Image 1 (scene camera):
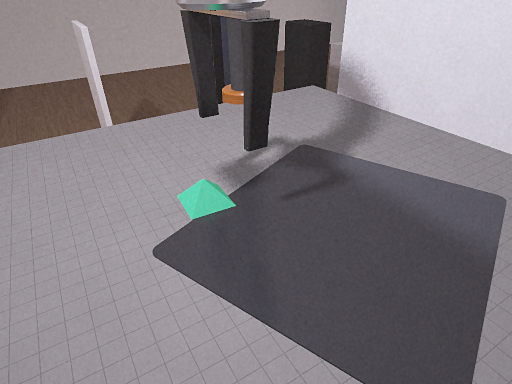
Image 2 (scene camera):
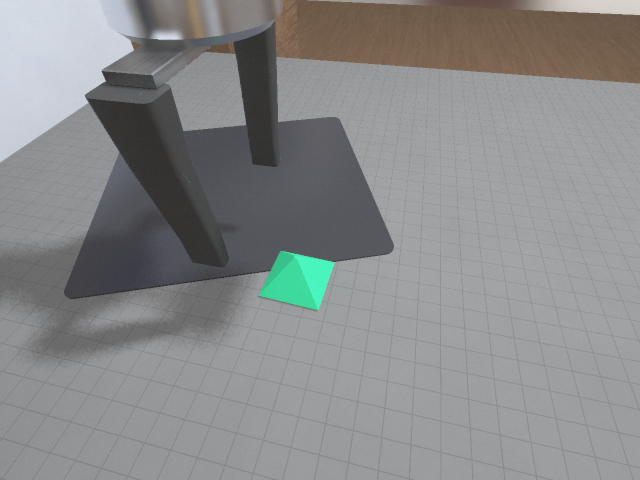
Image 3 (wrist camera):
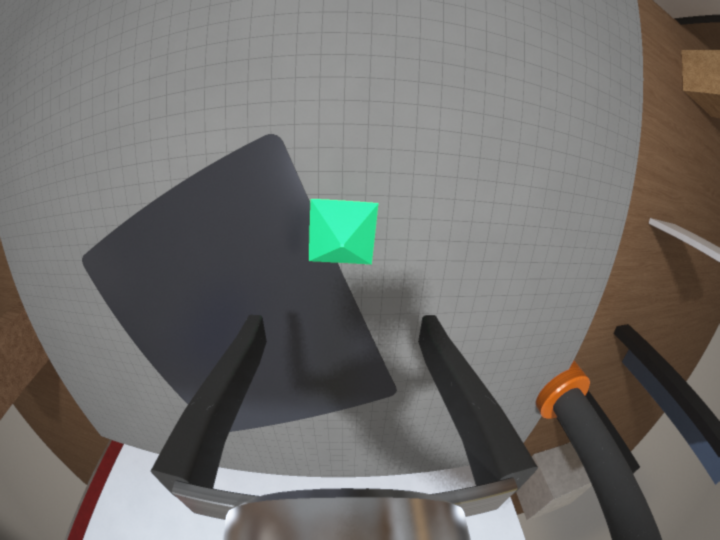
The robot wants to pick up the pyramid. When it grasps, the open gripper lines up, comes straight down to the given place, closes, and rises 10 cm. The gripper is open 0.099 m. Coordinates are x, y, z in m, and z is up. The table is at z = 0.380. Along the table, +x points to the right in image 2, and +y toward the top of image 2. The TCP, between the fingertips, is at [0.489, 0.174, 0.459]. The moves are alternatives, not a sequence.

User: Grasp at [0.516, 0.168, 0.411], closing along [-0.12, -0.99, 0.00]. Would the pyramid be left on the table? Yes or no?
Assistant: Yes

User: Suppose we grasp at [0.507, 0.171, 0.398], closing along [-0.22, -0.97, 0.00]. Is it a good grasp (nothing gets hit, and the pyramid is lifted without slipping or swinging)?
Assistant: No

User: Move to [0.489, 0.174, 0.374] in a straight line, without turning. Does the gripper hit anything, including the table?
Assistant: Yes.

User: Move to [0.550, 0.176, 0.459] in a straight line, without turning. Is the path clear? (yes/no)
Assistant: yes

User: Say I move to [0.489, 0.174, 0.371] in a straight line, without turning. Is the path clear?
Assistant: No
